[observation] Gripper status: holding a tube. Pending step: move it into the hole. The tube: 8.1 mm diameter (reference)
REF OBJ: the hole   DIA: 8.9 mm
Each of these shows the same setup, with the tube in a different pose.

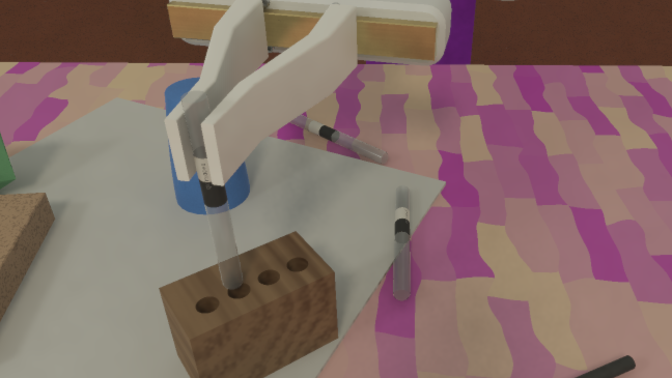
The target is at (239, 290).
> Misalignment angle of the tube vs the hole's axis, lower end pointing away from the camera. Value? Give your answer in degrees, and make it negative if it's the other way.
2

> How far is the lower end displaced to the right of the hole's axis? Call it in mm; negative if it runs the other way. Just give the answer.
-1.6

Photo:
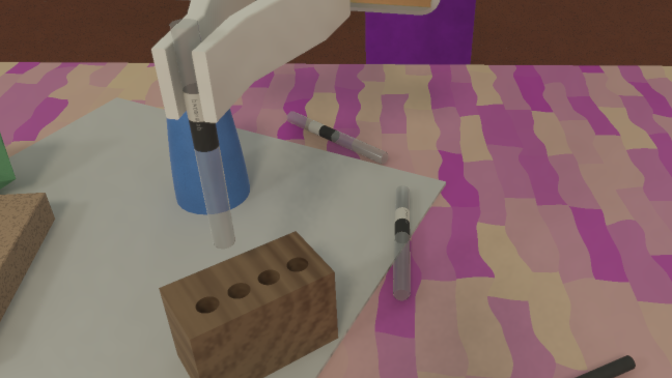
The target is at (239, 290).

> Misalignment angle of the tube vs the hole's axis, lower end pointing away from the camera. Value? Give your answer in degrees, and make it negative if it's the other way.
0

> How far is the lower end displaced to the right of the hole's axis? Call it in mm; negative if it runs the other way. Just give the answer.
-2.0

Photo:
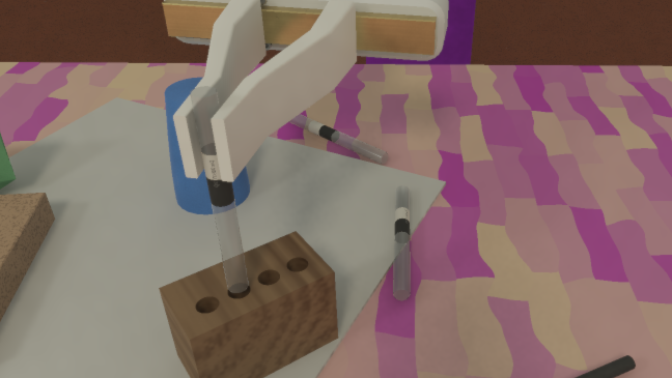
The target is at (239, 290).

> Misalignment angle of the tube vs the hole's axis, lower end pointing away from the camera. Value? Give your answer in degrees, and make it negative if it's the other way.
0

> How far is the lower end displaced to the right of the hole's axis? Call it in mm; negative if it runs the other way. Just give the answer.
0.0

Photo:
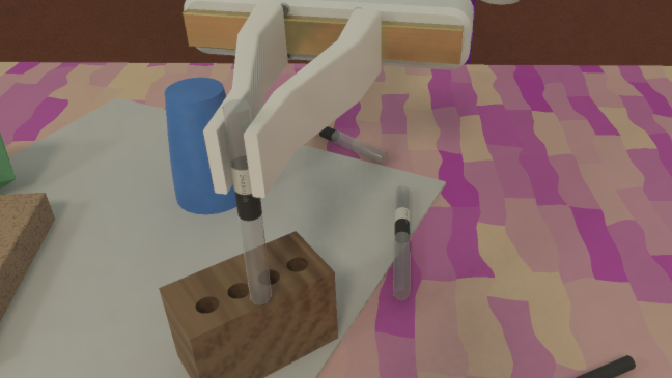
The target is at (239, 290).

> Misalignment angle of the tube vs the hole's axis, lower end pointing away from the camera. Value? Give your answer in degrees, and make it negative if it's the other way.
2

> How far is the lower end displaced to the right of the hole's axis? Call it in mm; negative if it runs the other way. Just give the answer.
7.7

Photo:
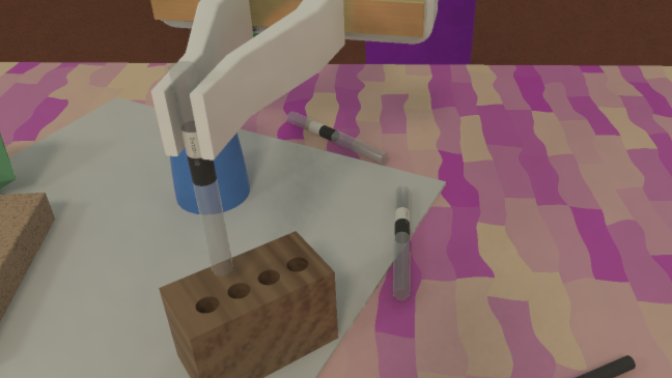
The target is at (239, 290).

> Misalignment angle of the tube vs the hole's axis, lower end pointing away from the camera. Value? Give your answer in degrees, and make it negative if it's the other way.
0

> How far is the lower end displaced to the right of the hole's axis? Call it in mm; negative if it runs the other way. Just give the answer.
-4.5

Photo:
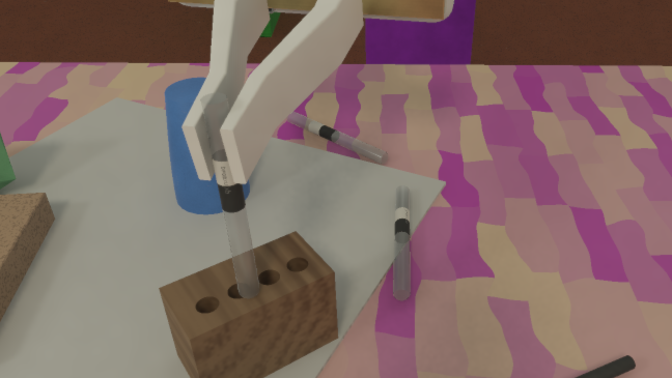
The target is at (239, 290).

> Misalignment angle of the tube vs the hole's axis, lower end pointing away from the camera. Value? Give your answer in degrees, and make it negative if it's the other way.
0

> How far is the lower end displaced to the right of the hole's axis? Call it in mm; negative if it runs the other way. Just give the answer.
3.9
